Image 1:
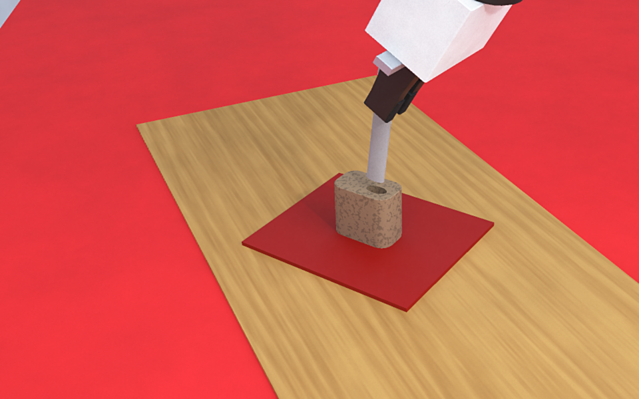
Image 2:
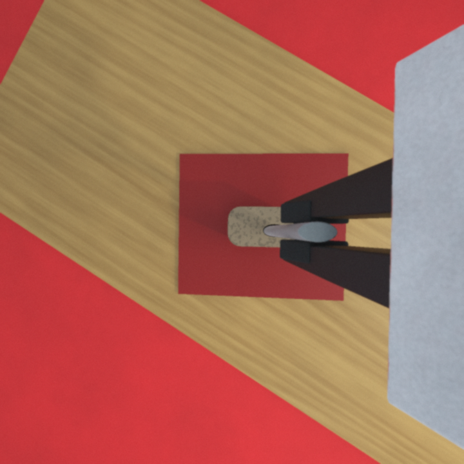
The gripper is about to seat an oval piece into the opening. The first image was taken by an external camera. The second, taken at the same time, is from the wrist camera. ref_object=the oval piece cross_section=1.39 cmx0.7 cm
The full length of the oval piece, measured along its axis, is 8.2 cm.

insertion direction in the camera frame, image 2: [0.08, -0.03, 1.00]
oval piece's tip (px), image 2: [274, 231]
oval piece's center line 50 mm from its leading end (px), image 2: [293, 231]
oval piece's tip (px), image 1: [375, 179]
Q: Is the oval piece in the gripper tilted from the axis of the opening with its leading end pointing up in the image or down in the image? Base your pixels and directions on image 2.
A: down
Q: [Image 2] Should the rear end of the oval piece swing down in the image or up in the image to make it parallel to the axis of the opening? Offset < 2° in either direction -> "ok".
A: ok
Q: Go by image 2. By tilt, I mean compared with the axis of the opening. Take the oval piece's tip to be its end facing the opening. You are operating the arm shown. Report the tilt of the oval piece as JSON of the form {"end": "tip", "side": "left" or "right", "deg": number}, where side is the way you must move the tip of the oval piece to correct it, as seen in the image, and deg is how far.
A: {"end": "tip", "side": "right", "deg": 6}
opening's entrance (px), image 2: [274, 230]
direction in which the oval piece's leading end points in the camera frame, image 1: [-0.06, 0.84, 0.55]
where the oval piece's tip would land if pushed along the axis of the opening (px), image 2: [273, 230]
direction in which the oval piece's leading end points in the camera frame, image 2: [-0.03, -0.01, 1.00]
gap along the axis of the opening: 8.3 mm
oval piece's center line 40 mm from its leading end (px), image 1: [381, 127]
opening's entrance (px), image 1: [376, 189]
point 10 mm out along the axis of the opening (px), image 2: [275, 231]
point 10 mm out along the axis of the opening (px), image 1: [376, 177]
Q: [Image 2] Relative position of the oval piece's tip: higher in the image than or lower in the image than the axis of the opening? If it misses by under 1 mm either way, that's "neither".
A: neither
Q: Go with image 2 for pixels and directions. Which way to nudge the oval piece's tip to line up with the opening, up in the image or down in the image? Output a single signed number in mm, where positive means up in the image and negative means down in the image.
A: 0.0
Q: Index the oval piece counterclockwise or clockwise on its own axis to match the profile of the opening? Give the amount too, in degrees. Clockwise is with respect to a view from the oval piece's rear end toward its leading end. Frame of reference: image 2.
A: 0°
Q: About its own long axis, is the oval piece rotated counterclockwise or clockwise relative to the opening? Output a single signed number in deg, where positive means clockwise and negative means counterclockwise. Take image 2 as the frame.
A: 0
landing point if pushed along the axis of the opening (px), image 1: [375, 189]
